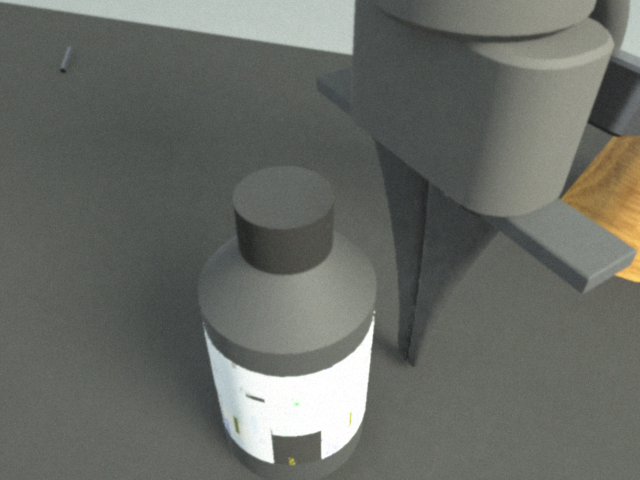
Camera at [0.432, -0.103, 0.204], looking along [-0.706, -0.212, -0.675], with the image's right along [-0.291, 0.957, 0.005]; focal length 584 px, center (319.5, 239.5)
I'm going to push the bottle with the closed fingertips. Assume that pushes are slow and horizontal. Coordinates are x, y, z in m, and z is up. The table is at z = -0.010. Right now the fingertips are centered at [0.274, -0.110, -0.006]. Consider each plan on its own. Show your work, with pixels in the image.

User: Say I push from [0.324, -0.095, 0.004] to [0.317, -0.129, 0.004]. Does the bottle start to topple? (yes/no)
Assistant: Center of mass: [290, 344]
Path: [428, 460] to [340, 419]
The push is 0.014 m up, and the edge of the base is 0.028 m past the center of mass.
Tipping takes table friction over about 2.0, and most tables have less.
Answer: no

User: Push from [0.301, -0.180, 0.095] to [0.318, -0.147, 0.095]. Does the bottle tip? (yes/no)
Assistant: Center of mass: [290, 344]
Path: [203, 177] to [287, 232]
The push is 0.105 m up, and the edge of the base is 0.028 m past the center of mass.
Tipping takes table friction over about 0.3, and most tables have more.
Answer: yes

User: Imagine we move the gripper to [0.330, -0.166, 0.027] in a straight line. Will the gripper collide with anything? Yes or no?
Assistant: Path of the gripper's tip: [409, 357] to [232, 389]
Height above the table: 0.004 m to 0.037 m
After 0.025 m, a finger hits the bottle at [354, 245].
Answer: Yes

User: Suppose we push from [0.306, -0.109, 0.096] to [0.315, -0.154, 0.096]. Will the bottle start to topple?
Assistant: Center of mass: [290, 344]
Path: [430, 230] to [269, 219]
The push is 0.106 m up, and the edge of the base is 0.028 m past the center of mass.
Tipping takes table friction over about 0.3, and most tables have more.
Answer: Yes.

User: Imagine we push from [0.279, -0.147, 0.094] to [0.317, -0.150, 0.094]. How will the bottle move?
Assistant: Center of mass: [290, 344]
Path: [327, 161] to [277, 232]
The push is 0.104 m up, and the edge of the base is 0.028 m past the center of mass.
Tipping takes table friction over about 0.3, and most tables have more.
Answer: It starts to tip over.
